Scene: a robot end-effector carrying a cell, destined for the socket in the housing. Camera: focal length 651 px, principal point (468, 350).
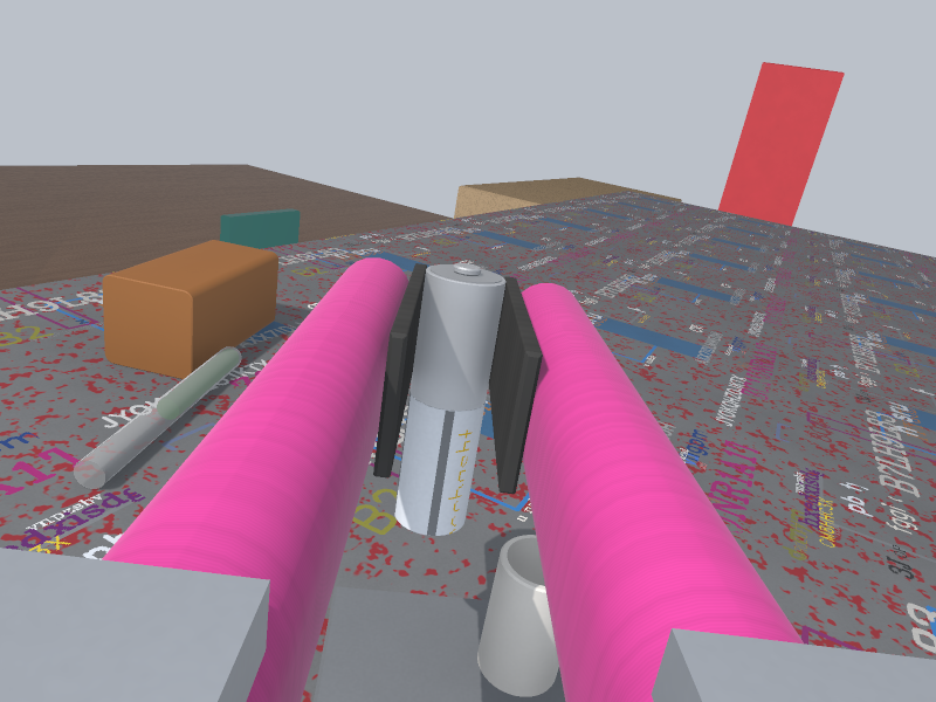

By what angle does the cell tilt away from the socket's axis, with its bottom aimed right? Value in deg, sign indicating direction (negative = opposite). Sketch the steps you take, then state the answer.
Bottom at (429, 516)
50 mm back along its center line: (466, 273)
If it were straight, that would be at (471, 276)
The difference has a component of 6.8 px left
At about 5.69 px/mm, that's 6.8 / 5.69 = 1.2 mm
Its tail end leans asin(1.2 / 50) = 1° that way, so its bottom points right
Answer: 1

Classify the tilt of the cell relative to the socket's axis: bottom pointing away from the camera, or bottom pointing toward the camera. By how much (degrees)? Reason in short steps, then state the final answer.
If it were straight, the cell would be seen about 55° from end-on
It's seen about 57° from end-on
Its tail end leans 57 - 55 = 2° away from the camera, so its bottom points toward the camera
Answer: toward, 2°
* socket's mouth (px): (542, 561)
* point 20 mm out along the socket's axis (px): (564, 477)
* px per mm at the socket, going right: 4.9
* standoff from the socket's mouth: 6.2 mm
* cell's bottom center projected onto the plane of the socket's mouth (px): (425, 541)
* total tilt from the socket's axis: 3°
